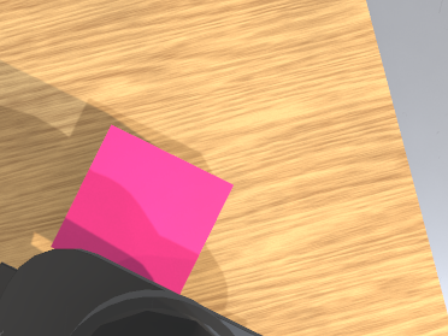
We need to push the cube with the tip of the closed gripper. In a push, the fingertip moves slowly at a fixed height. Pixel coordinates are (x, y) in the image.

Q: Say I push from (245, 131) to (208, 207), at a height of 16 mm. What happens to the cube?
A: It slides, and turns clockwise by about 10° (seen from above).
